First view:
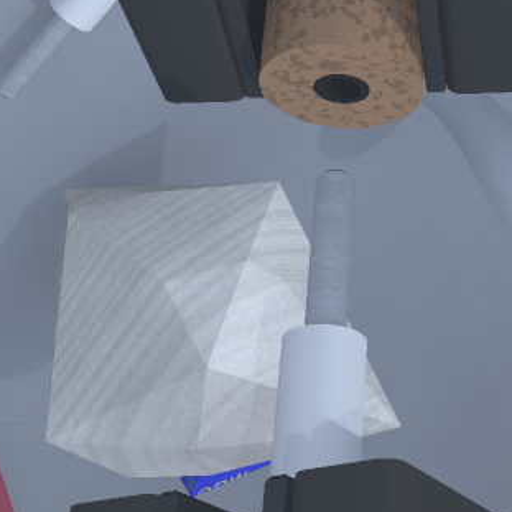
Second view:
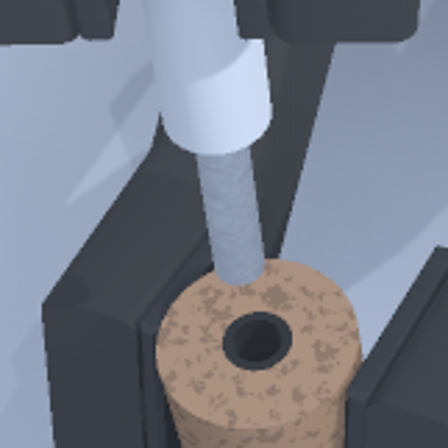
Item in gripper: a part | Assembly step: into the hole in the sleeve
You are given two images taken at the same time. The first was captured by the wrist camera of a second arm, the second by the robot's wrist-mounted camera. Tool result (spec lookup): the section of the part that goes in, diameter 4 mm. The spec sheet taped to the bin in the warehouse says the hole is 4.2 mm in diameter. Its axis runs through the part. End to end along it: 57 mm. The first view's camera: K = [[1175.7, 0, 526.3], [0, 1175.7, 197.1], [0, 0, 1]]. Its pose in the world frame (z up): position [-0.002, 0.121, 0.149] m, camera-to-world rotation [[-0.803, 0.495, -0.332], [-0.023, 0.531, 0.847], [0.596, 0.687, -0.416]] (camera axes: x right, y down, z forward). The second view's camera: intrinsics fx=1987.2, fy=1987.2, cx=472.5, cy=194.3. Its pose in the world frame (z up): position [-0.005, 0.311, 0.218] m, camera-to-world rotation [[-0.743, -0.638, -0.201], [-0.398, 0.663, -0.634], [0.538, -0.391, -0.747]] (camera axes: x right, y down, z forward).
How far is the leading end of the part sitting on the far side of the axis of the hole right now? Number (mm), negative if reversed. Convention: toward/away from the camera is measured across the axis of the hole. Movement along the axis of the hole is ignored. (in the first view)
0.1

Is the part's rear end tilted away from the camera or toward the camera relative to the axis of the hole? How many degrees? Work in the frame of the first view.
toward, 4°

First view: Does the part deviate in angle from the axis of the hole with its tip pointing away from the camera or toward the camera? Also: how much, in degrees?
away, 4°
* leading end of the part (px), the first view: [336, 176]
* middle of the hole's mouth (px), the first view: [341, 88]
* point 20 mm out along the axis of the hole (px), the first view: [329, 264]
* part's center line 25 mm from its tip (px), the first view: [319, 412]
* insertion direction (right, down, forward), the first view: [-0.01, -0.90, 0.43]
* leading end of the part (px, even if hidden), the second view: [240, 270]
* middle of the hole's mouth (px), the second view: [257, 341]
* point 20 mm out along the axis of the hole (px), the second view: [223, 194]
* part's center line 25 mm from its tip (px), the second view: [207, 46]
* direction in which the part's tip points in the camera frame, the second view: [0.01, 0.66, 0.75]
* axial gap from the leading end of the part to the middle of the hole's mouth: 10.3 mm
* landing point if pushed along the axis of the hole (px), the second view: [257, 341]
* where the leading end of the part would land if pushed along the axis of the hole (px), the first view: [342, 89]

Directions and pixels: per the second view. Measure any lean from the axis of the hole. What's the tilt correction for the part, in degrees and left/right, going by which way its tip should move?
3° right

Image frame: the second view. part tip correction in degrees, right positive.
3
